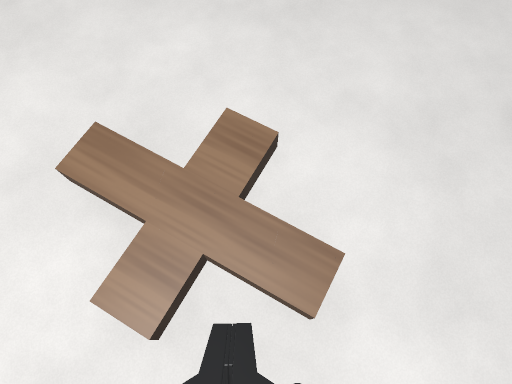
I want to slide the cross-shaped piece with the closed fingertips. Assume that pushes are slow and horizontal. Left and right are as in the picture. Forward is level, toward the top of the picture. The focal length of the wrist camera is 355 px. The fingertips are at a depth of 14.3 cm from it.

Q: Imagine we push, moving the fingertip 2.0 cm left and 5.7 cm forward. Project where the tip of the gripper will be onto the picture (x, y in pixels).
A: (192, 209)

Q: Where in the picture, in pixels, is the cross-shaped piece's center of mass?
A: (195, 214)

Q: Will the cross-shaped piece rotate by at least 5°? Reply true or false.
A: false

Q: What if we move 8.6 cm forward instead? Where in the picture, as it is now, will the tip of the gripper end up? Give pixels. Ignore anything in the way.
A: (237, 153)
